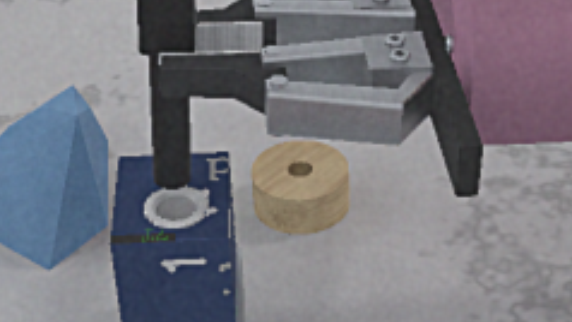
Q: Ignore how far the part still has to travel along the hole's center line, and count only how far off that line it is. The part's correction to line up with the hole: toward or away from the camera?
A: Toward
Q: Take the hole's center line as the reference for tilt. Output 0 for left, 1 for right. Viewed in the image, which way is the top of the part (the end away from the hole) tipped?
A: 1
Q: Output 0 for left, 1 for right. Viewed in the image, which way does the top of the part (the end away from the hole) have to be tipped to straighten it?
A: 0
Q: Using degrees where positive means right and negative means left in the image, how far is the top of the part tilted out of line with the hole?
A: 3.5°
